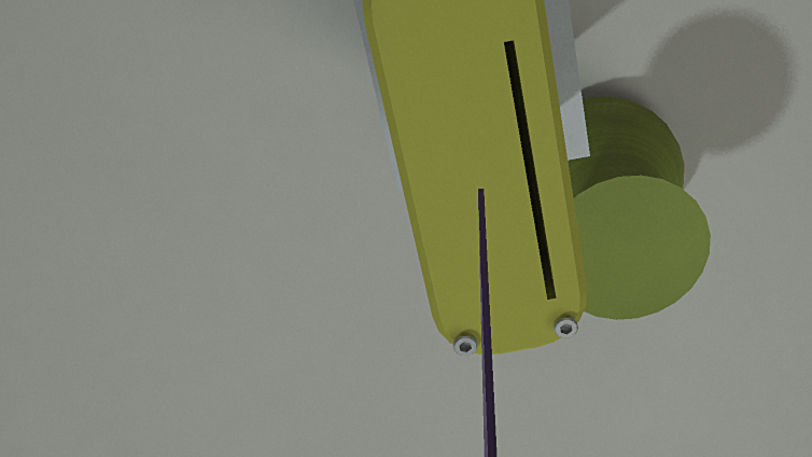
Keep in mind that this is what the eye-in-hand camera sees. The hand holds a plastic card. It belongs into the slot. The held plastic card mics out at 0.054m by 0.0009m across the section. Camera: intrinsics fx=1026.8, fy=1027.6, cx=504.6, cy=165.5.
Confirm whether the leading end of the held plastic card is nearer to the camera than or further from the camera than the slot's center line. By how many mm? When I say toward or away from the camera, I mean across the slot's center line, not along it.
further, 8 mm
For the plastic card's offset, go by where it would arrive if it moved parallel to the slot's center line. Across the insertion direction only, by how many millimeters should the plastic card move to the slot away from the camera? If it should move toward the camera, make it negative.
-8 mm
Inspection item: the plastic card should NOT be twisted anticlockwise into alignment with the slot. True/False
False
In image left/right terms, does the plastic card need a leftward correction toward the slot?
No
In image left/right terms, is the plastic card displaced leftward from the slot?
Yes
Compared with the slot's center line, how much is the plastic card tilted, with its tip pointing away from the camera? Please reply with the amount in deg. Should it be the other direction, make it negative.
-0.2
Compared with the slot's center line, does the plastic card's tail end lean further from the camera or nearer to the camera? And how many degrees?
further, 0.2 degrees
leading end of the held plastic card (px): (484, 338)
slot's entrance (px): (531, 178)
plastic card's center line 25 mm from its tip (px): (488, 445)
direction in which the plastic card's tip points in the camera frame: [-0.04, -0.44, 0.90]
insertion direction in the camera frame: [-0.08, -0.43, 0.90]
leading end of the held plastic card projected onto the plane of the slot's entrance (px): (473, 226)
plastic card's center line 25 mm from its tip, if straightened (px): (494, 444)
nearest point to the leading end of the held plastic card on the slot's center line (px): (554, 282)
